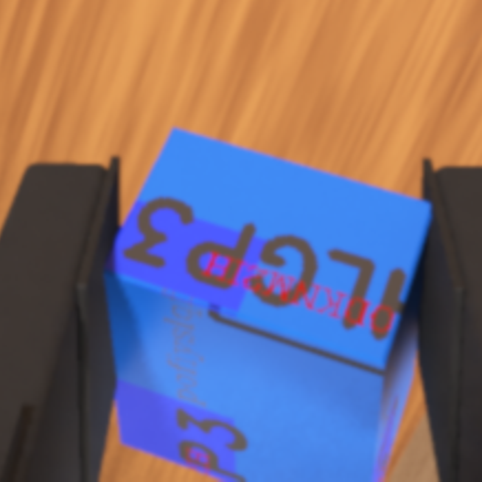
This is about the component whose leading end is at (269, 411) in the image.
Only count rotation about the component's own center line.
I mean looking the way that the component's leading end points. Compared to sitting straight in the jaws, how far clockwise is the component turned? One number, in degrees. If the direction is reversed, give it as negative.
19.3

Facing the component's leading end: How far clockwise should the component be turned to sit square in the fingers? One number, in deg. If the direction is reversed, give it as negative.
19.3

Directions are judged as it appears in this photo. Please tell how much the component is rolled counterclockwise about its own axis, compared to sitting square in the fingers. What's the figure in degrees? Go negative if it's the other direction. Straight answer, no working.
-19.3
